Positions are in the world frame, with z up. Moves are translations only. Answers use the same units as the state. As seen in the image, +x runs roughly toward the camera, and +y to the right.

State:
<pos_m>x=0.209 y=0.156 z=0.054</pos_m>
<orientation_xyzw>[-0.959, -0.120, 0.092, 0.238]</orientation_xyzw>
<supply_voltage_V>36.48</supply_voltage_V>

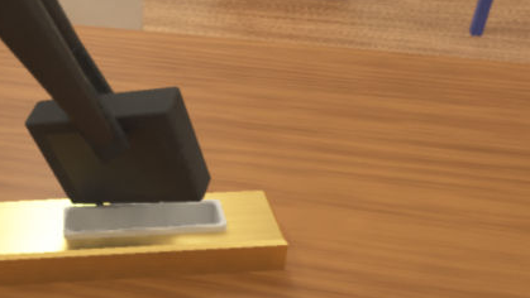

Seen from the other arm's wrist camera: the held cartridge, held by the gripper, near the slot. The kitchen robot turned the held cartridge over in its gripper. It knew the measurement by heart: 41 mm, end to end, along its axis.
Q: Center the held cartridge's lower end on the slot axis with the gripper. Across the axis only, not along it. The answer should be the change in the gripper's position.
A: x=0.003 y=0.002 z=0.000

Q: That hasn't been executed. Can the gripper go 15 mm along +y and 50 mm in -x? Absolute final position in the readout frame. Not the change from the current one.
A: x=0.159 y=0.171 z=0.054
